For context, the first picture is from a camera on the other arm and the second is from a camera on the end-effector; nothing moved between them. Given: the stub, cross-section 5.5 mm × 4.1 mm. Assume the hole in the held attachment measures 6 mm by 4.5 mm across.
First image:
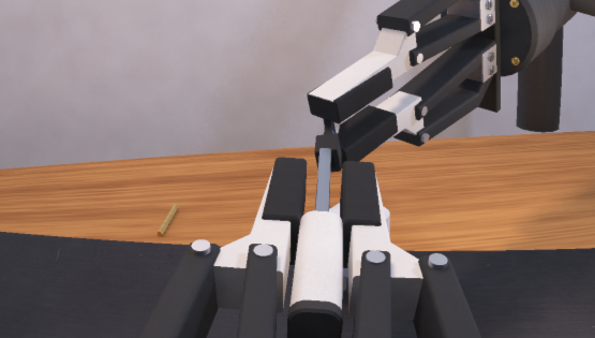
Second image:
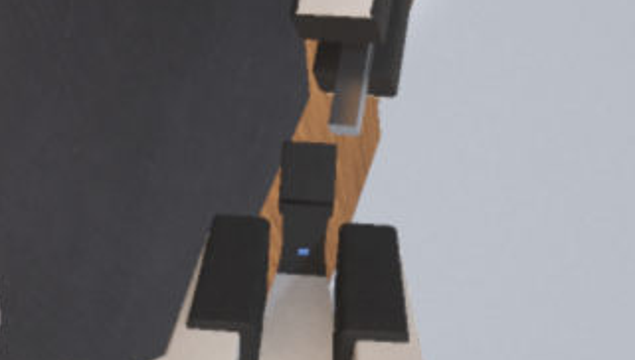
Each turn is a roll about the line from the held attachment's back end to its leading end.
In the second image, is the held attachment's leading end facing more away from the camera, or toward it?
away
